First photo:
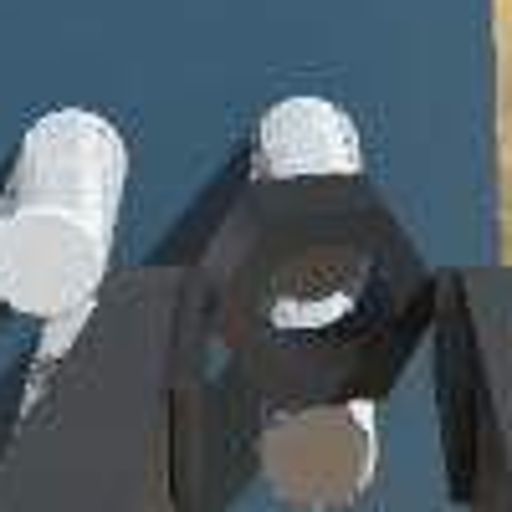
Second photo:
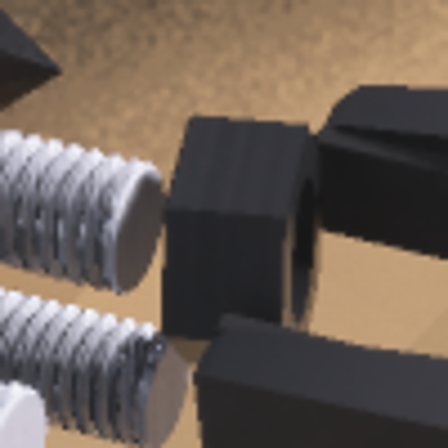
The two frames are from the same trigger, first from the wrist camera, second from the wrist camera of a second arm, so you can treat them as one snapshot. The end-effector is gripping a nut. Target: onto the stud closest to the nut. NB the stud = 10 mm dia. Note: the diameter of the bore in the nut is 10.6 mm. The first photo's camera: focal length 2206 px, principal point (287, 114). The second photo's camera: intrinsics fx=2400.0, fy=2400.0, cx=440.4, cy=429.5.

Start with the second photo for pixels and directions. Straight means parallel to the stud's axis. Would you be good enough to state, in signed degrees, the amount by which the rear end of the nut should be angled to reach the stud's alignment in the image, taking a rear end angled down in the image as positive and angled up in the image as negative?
+9°
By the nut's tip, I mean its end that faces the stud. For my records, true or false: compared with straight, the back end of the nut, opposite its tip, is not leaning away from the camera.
False
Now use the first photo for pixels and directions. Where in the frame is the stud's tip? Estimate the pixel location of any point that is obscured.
(305, 250)
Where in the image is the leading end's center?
(305, 267)
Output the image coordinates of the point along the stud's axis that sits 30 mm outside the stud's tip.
(306, 417)
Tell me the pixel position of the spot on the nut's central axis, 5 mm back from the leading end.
(318, 291)
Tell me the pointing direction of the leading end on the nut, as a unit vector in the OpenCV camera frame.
[-0.19, -0.31, 0.93]
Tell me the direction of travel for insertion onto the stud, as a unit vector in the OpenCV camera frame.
[0.01, -0.32, 0.95]
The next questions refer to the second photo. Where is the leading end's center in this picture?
(185, 241)
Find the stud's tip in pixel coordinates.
(140, 230)
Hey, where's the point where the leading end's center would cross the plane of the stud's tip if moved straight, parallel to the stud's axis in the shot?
(140, 230)
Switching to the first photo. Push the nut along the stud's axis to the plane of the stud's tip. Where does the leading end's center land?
(305, 251)
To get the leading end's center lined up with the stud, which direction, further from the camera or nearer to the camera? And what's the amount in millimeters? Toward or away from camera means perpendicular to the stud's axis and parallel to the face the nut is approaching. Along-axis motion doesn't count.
0.0 mm
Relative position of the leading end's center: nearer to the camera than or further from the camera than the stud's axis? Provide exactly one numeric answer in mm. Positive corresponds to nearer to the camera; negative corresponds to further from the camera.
0.0
